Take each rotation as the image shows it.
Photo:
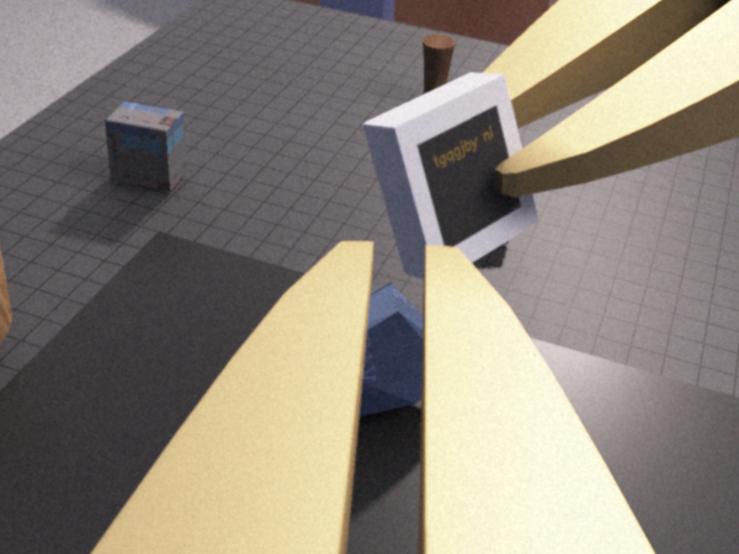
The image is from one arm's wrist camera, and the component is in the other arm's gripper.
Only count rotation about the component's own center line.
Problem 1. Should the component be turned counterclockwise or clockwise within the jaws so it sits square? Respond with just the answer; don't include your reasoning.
clockwise
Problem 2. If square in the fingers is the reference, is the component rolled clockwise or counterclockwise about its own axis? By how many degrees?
22° counterclockwise
